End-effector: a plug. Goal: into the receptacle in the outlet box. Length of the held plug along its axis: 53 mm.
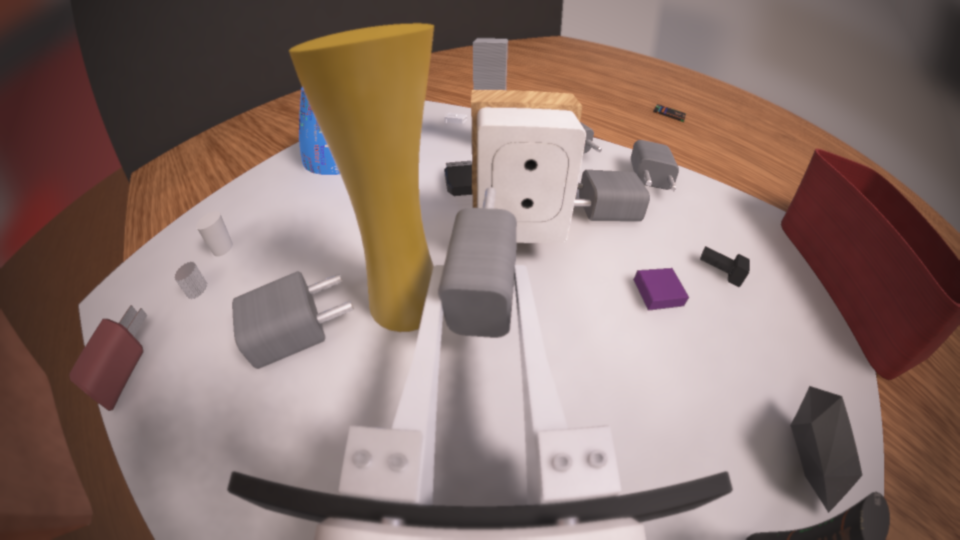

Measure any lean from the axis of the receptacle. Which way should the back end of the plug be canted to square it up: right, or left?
It should be canted right.

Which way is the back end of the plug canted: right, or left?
It's canted left.

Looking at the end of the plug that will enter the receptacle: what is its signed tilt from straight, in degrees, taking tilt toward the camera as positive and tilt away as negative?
6°

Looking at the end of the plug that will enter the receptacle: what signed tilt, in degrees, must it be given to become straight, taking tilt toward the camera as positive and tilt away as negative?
-6°

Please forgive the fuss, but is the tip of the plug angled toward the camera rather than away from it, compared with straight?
Yes

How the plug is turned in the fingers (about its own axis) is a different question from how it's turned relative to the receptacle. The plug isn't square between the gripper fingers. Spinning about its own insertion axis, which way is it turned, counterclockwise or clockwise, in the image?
counterclockwise

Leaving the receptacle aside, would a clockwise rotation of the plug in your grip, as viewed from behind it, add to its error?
No

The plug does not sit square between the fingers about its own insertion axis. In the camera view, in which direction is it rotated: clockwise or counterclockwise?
Counterclockwise

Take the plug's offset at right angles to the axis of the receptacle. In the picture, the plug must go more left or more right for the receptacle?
More right

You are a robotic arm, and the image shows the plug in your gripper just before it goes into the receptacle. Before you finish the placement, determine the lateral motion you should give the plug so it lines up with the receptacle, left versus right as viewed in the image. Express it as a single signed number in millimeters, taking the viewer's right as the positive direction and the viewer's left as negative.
+17 mm

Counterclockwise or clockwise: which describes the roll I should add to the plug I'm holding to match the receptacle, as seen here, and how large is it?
Clockwise, 3°.

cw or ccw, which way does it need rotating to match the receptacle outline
cw

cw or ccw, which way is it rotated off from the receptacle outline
ccw

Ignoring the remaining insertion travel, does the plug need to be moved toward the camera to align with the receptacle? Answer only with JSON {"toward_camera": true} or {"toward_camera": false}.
{"toward_camera": true}

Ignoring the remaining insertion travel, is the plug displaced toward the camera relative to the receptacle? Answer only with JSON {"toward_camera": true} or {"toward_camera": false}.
{"toward_camera": false}
